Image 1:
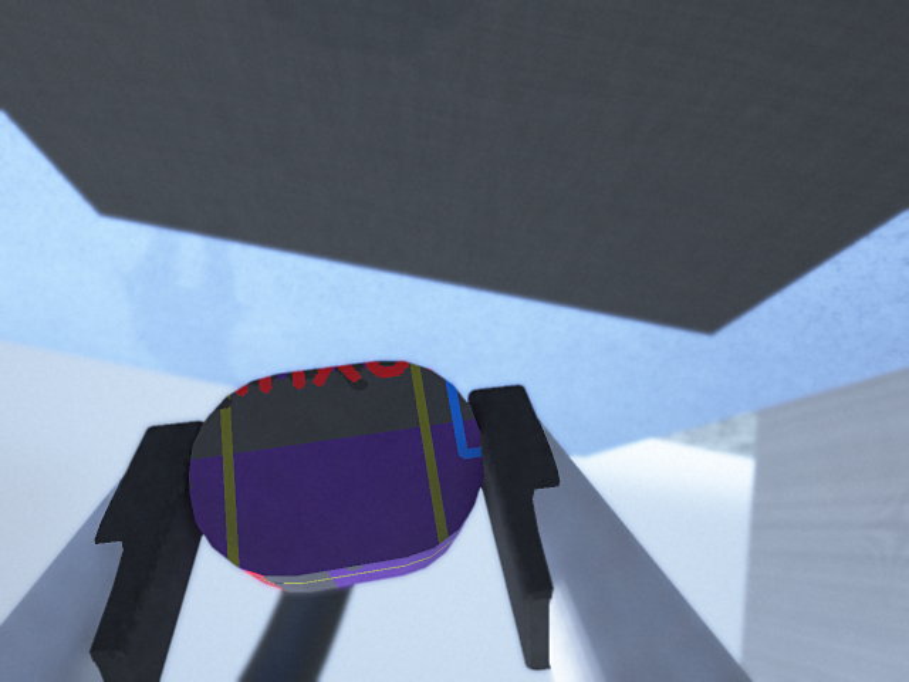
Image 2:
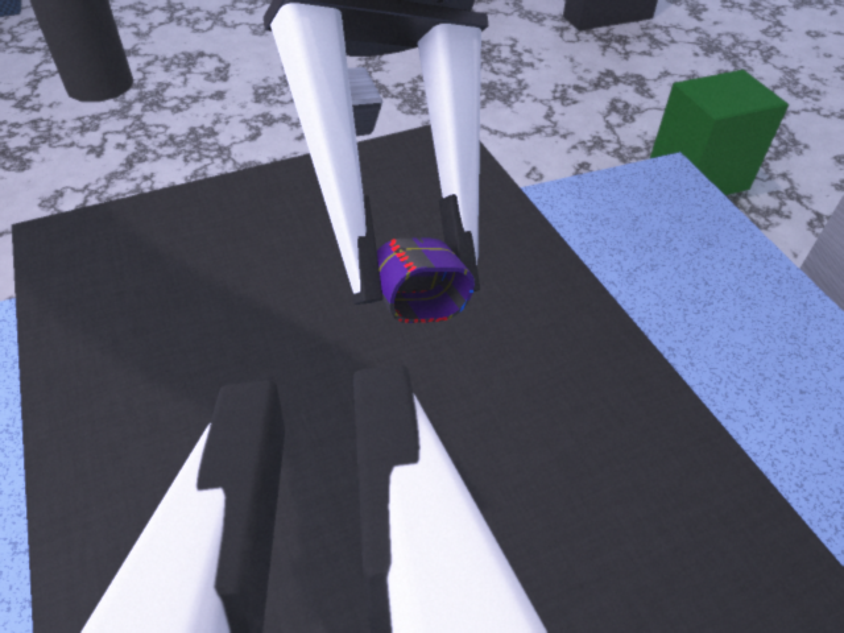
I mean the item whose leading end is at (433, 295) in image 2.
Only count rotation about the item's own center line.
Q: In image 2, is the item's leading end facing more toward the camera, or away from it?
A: Toward
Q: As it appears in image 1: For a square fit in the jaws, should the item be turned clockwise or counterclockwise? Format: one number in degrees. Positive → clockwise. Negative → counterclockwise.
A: 2
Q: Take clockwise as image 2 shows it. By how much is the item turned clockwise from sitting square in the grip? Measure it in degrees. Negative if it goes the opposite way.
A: 2
